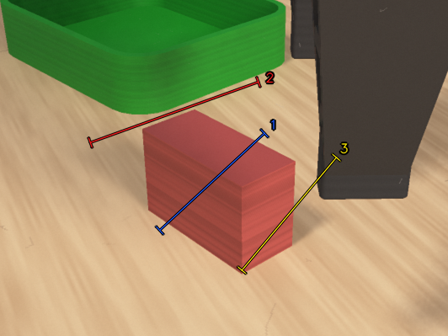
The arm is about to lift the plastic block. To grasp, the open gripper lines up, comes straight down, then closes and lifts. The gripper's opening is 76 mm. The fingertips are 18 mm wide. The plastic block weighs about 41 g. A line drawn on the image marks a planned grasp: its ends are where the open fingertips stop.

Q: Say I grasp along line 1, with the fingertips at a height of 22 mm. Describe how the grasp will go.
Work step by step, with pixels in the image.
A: Open fingertips: (159, 230) and (264, 133)
Way in: clear.
The fingers overlap it by 14 mm from their tips.
Width at the pads: 32 mm
Once gripped, the pads press on it head-on.
Weight: about 41 g
Center of mass: (217, 187), 0 mm horizontally from the middle of where it's gripped
The pads can hold that.
Answer: It's held firmly, and lifts cleanly.
